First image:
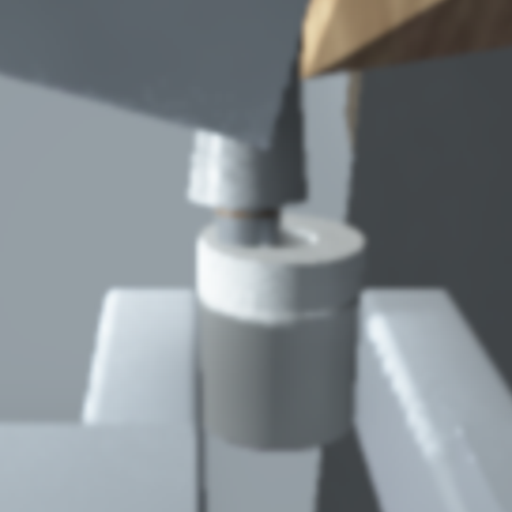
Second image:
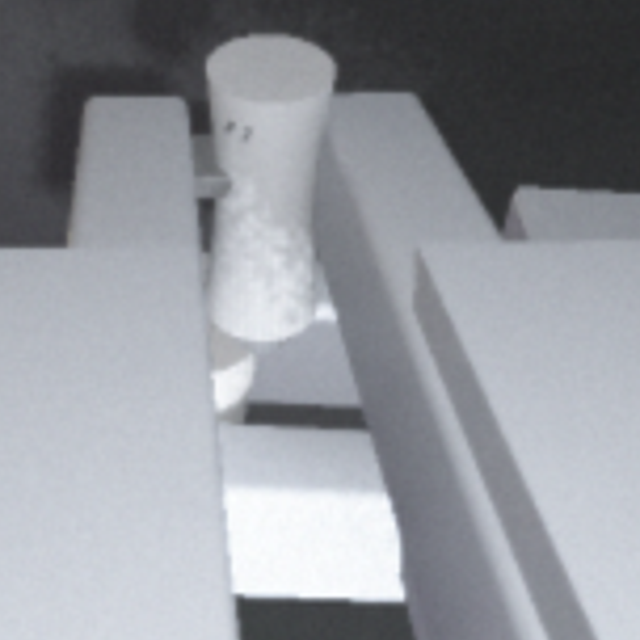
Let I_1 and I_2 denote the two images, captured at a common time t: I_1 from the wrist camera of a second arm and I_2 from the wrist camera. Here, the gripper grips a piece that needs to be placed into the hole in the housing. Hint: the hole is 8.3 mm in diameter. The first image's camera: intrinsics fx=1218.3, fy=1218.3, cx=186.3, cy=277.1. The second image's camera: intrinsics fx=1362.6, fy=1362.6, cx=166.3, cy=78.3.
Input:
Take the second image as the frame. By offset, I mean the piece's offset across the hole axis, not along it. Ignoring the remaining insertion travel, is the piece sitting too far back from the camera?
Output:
No.
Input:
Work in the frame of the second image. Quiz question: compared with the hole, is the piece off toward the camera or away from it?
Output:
Toward it
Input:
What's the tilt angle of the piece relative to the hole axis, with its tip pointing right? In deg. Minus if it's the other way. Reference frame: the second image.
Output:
6.8
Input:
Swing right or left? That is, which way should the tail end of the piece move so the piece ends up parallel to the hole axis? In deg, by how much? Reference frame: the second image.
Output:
6.8° right
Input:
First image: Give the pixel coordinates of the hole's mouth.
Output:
[281, 237]
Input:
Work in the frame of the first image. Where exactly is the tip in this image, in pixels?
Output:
[248, 241]
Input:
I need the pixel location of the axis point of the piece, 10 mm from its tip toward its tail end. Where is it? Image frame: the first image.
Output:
[250, 153]
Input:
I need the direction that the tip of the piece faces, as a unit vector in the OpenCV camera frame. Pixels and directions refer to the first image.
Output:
[-0.01, 0.98, 0.22]
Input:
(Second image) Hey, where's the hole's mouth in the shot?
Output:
[182, 315]
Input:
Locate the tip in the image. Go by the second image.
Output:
[258, 332]
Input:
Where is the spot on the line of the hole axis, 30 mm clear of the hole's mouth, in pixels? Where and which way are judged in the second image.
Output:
[216, 113]
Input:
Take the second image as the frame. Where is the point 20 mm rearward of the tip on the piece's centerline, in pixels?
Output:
[264, 198]
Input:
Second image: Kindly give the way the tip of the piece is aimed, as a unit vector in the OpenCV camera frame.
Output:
[0.00, 0.84, 0.54]
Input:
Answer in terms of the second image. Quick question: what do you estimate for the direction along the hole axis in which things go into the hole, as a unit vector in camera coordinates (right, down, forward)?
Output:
[-0.12, 0.83, 0.54]
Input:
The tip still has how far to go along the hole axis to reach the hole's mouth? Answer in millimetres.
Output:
2.3 mm
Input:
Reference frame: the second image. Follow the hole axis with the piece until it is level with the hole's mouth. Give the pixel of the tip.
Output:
[255, 346]
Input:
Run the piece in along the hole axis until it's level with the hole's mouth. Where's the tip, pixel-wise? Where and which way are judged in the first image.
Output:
[248, 260]
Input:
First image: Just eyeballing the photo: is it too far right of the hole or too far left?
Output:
It's too far left.
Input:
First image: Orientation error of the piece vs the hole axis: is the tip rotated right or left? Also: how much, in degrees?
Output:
0.1° left
